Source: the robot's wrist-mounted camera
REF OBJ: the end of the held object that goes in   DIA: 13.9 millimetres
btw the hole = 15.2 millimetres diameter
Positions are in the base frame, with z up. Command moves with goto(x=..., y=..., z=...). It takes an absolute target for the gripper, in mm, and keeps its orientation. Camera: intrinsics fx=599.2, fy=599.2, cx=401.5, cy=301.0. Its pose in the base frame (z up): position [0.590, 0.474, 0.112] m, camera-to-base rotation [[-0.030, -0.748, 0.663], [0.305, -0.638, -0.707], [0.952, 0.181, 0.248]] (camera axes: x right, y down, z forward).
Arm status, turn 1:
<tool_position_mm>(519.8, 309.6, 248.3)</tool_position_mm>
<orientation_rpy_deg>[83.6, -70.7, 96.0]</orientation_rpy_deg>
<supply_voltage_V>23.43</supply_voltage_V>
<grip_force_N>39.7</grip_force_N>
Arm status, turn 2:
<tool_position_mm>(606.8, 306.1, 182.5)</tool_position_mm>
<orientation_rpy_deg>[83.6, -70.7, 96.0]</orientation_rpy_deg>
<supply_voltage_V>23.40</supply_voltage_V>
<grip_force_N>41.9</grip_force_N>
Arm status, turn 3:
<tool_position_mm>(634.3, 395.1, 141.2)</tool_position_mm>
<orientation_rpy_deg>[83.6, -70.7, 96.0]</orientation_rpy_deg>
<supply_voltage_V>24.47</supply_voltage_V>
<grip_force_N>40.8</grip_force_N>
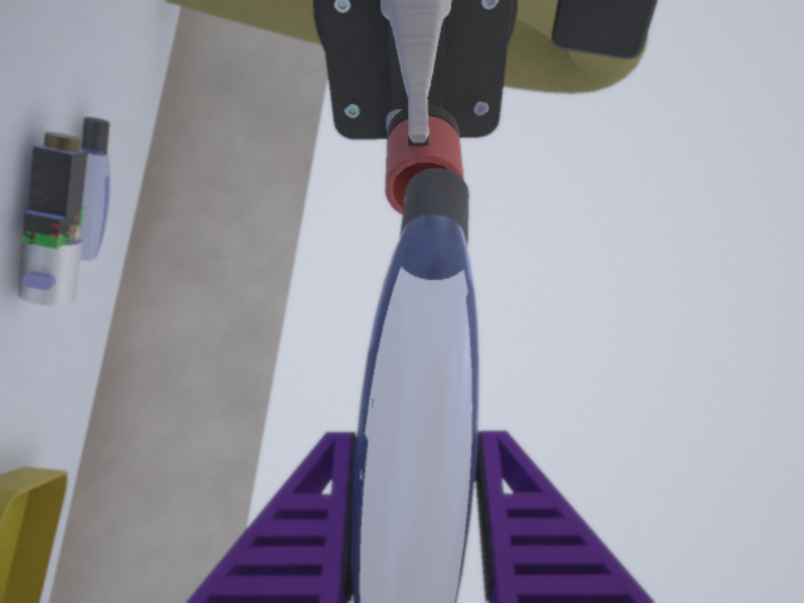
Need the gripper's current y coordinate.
395.1
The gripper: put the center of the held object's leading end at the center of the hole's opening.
goto(x=643.3, y=388.2, z=141.3)
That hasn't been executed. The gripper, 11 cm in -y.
goto(x=634.3, y=285.1, z=141.2)
